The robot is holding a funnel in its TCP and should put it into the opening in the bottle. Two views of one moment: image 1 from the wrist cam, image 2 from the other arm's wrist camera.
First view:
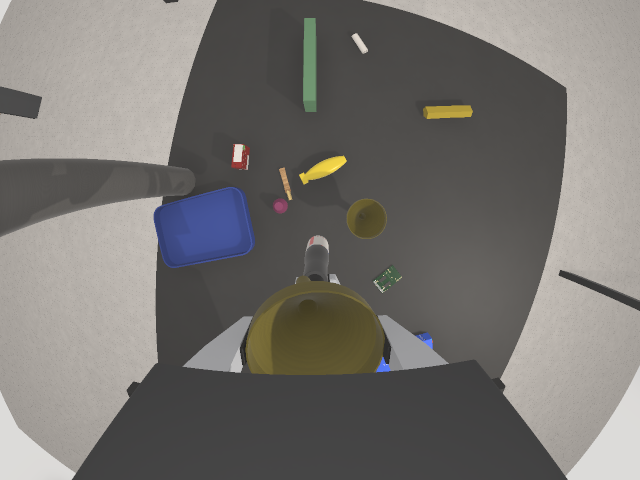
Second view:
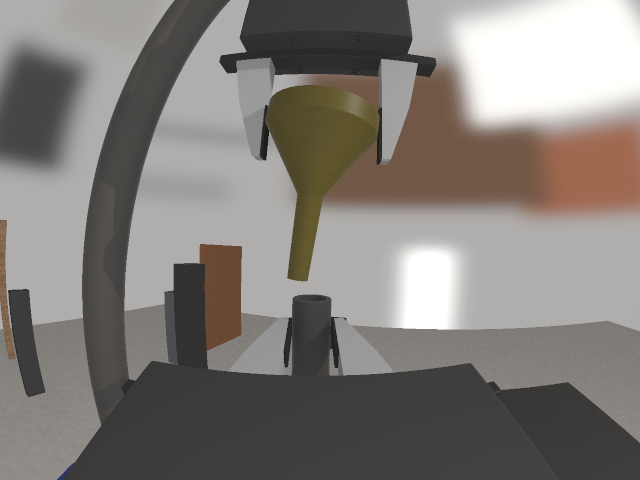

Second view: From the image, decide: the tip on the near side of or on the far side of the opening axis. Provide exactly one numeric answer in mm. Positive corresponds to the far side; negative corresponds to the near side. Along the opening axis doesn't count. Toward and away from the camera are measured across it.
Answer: +4.4
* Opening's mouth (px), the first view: (314, 283)
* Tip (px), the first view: (303, 282)
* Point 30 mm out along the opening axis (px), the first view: (313, 300)
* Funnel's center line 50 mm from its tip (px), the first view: (309, 315)
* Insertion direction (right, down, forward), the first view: [0.01, -0.22, 0.98]
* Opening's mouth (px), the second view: (311, 298)
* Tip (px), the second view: (297, 279)
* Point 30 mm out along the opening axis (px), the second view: (313, 235)
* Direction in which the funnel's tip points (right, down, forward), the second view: [-0.15, 0.99, 0.01]
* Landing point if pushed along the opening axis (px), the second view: (297, 295)
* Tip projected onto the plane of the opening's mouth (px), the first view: (304, 278)
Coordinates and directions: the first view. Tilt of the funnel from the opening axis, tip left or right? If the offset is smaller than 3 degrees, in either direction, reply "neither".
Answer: Left
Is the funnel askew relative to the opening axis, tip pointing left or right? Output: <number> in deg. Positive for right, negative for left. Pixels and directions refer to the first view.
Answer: -7.4
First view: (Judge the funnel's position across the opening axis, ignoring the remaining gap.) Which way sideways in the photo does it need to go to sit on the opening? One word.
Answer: right
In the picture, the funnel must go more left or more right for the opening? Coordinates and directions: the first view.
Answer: More right
